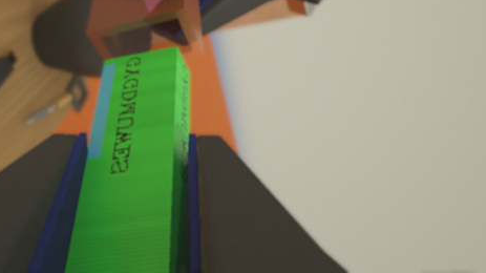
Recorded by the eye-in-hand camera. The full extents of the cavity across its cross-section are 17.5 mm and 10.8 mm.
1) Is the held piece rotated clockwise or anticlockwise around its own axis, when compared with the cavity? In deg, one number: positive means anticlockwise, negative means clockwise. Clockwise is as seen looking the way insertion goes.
-0.4
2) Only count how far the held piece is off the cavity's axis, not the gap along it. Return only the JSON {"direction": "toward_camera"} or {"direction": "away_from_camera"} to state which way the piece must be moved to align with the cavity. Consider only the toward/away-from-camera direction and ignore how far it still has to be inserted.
{"direction": "toward_camera"}
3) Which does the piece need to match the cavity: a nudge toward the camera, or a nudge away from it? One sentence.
It needs a nudge toward the camera.
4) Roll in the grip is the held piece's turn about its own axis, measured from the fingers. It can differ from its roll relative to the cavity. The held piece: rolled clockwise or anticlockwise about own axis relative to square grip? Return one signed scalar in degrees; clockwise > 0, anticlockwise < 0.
-18.7
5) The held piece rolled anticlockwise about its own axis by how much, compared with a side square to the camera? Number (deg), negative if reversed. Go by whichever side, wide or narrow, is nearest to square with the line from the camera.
+23.7
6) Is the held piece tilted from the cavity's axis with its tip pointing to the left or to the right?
Right
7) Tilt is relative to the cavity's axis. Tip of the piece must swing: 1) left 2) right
1
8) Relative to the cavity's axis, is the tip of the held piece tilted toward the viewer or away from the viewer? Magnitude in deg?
3.5 degrees toward
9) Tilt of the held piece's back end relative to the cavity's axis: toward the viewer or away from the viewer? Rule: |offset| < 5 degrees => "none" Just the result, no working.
none
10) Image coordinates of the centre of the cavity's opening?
(147, 44)
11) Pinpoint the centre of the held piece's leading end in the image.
(148, 65)
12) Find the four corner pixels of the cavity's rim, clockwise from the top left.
(99, 37), (177, 17), (192, 51), (119, 69)
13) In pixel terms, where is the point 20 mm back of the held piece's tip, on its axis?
(139, 151)
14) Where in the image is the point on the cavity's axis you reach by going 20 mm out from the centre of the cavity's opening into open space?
(143, 122)
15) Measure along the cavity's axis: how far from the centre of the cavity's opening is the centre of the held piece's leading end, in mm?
4.0 mm
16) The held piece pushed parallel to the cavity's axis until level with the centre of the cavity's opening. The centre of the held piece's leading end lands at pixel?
(149, 51)
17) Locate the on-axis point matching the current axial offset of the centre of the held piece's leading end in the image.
(146, 58)
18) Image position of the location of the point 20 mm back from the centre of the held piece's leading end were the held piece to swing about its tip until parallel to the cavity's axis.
(145, 148)
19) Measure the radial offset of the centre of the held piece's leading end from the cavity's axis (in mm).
2.3
